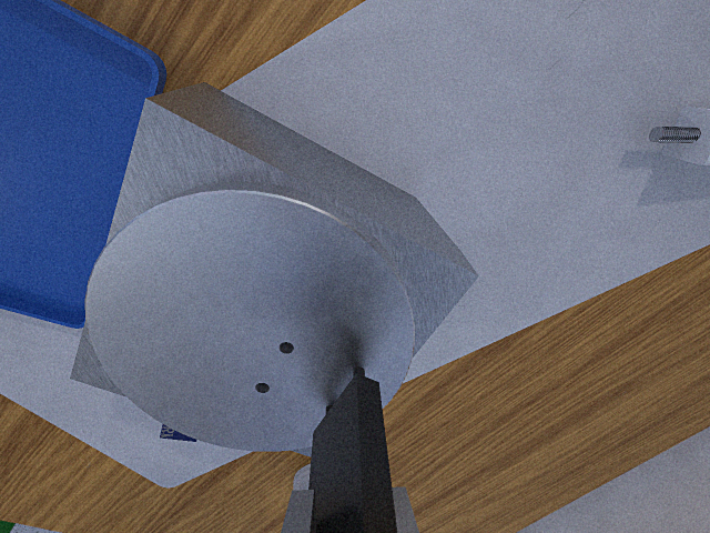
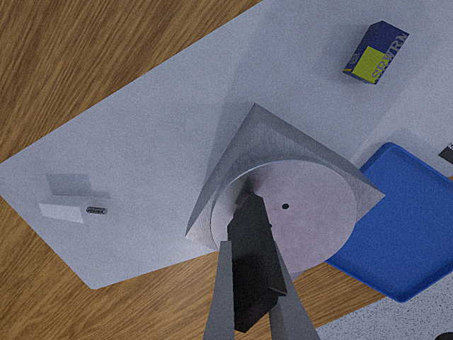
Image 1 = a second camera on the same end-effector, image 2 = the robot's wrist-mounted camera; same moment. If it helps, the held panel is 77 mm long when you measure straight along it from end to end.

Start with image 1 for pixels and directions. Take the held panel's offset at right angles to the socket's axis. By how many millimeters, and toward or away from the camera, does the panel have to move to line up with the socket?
7.2 mm toward the camera.
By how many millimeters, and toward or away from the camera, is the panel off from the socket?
7.2 mm away from the camera.
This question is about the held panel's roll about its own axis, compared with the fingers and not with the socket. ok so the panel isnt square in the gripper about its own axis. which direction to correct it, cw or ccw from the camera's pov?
ccw
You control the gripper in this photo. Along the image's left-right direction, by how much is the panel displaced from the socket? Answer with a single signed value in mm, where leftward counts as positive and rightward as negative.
-26.5 mm
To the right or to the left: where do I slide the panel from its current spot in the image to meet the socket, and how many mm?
To the left, 26.5 mm
